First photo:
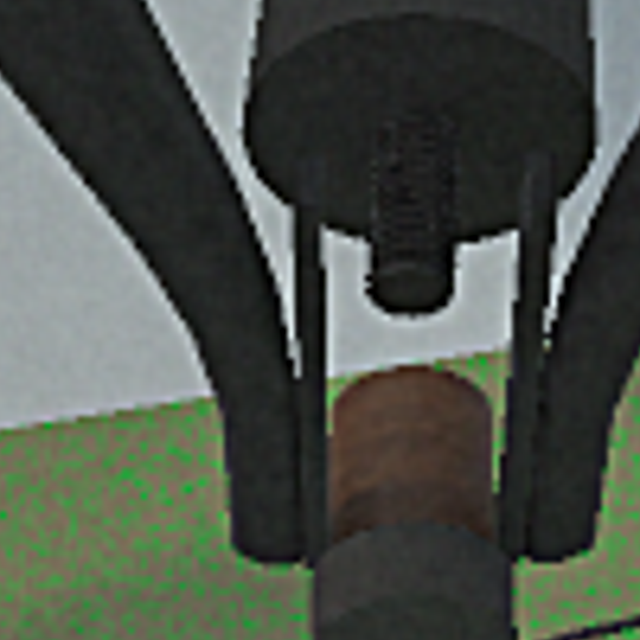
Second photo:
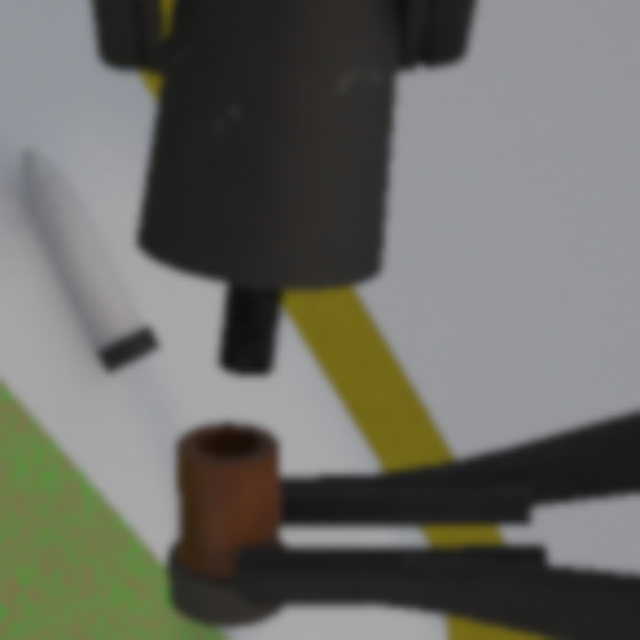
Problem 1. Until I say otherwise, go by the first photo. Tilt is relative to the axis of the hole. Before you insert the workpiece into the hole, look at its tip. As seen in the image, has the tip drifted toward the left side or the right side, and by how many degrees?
The left side, 3 degrees
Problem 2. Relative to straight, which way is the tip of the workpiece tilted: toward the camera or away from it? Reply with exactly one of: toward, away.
away
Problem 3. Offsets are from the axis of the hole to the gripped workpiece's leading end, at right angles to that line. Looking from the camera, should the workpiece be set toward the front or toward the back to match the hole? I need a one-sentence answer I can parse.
It should be set toward the back.
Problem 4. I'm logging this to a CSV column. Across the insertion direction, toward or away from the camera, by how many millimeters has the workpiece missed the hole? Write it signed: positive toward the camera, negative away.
2
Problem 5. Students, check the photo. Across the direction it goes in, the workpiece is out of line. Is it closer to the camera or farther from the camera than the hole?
Closer
